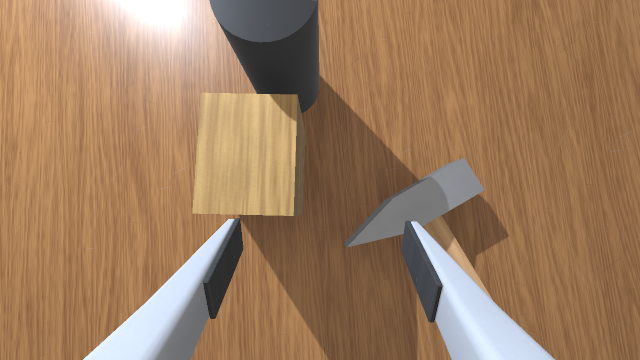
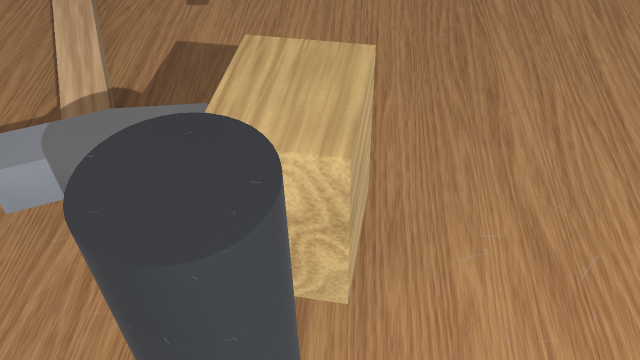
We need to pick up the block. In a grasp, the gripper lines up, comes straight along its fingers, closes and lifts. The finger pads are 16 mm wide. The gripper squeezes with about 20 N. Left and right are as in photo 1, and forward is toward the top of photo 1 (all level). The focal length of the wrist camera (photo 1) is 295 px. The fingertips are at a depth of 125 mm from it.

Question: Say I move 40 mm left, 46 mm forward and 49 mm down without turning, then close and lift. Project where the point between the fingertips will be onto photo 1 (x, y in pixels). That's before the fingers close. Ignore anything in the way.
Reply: (256, 151)

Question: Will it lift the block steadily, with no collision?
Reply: Yes
